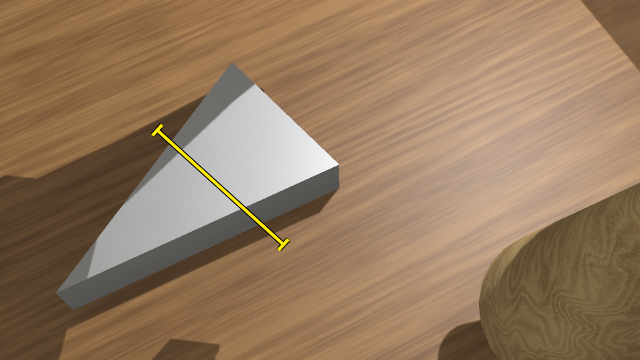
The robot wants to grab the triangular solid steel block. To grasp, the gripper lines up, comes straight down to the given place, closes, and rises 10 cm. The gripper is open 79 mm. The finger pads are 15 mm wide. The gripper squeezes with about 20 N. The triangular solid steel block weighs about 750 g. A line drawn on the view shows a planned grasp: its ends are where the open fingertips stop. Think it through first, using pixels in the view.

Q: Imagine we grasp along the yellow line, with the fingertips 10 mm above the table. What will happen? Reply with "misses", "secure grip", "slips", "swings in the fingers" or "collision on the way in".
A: Open fingertips: [157, 130] and [283, 244]
Way in: clear.
The fingers overlap it by 14 mm from their tips.
Width at the pads: 49 mm
Once gripped, the pads press on it about 15° from head-on.
Weight: about 750 g
Center of mass: [216, 180], 1 mm horizontally from the middle of where it's gripped
The pads can hold that.
Answer: secure grip
